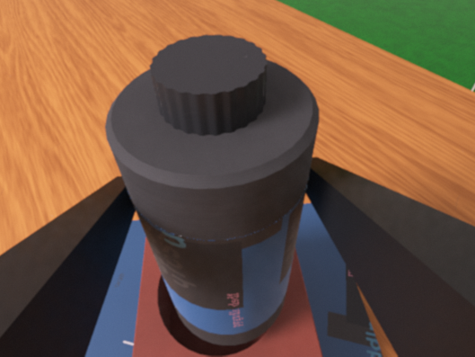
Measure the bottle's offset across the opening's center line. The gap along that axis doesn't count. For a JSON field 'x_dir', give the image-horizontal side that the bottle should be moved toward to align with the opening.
left
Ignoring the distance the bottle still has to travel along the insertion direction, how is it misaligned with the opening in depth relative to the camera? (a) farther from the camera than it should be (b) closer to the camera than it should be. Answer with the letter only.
b
